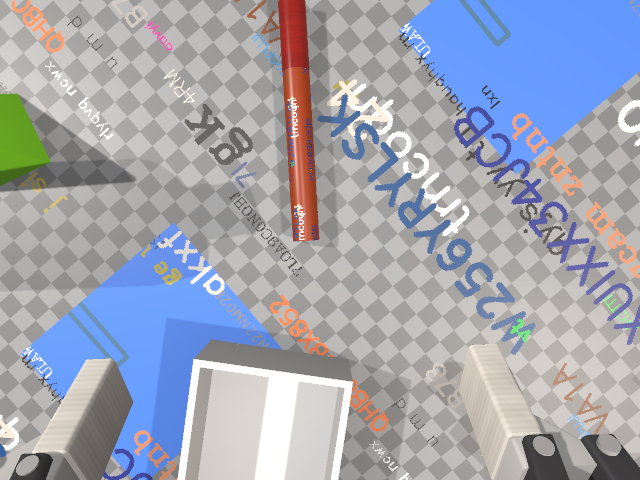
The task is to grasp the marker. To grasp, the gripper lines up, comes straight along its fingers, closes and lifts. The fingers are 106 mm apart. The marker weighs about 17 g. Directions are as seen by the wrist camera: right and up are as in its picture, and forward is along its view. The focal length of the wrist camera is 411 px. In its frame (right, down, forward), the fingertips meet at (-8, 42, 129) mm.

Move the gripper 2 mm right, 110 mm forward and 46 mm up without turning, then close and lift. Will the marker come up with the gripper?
No

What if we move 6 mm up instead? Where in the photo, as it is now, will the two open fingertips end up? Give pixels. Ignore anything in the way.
(125, 363) and (463, 350)

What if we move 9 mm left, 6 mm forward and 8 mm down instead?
(105, 398) and (428, 385)

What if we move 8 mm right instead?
(149, 381) and (487, 368)

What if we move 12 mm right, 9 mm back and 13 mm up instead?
(152, 346) and (516, 332)
